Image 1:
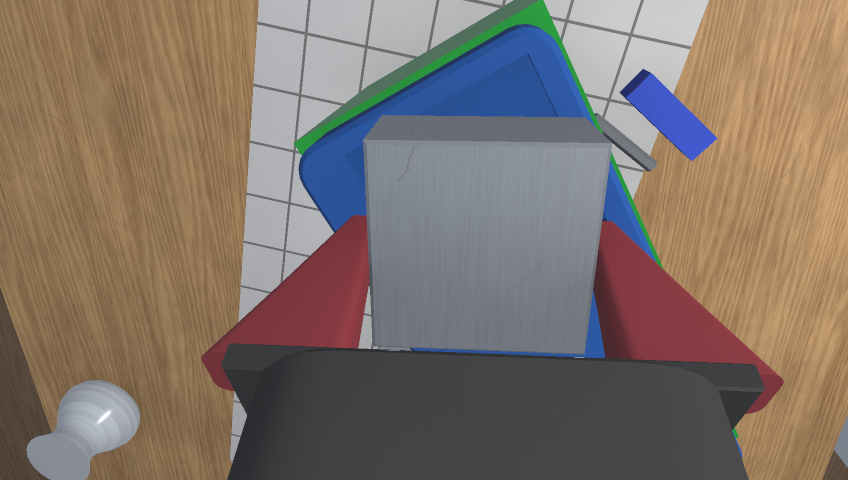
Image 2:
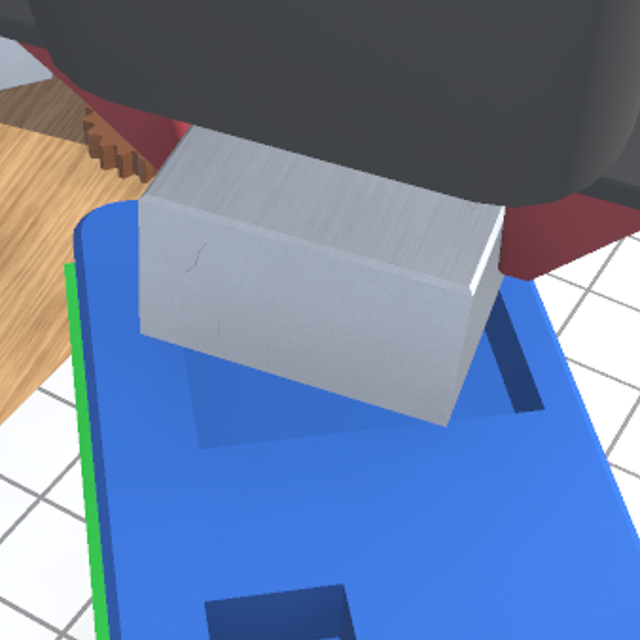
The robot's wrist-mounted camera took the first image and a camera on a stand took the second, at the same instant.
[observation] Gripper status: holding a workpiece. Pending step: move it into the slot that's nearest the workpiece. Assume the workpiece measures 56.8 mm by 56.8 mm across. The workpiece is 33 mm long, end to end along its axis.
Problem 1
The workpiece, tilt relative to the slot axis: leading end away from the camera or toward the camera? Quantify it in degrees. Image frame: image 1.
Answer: Away, 1°
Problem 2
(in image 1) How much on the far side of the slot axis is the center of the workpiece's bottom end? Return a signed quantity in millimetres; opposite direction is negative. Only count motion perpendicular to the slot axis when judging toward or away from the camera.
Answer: 1.7
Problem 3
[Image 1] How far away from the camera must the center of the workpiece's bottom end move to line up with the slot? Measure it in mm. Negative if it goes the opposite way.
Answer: -1.7
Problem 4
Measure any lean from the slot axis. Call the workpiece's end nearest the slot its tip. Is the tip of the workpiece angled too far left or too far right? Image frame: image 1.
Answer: Too far left
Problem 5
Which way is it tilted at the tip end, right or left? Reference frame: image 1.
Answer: left
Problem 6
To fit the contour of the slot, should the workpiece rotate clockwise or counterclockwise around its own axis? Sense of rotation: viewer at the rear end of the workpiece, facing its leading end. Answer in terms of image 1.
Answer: Counterclockwise
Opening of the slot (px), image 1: (479, 195)
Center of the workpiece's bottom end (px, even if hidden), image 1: (478, 210)
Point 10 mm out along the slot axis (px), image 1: (479, 206)
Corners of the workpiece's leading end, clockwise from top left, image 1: (385, 117), (581, 120), (562, 293), (390, 288)
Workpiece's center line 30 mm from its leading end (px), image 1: (480, 250)
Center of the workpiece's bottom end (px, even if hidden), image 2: (341, 280)
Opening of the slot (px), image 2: (342, 306)
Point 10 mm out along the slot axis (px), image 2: (344, 268)
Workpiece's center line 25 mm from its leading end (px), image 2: (353, 178)
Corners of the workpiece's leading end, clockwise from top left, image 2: (256, 159), (516, 231), (441, 425), (146, 335)
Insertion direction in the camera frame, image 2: [-0.04, 0.72, 0.69]
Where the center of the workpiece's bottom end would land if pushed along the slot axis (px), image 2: (339, 312)
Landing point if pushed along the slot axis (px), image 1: (479, 200)
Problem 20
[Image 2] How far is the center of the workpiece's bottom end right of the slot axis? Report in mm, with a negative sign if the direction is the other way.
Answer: -0.5
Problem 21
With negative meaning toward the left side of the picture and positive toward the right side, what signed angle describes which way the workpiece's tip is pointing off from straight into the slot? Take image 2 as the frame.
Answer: -2°
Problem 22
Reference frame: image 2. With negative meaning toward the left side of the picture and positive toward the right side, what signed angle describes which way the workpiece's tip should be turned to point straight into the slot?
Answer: +2°
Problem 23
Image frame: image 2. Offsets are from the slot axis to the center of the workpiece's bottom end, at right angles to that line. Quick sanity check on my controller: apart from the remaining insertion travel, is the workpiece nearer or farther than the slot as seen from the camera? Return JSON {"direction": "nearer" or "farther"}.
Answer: {"direction": "nearer"}
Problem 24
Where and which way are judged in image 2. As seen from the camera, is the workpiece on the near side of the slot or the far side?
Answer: near
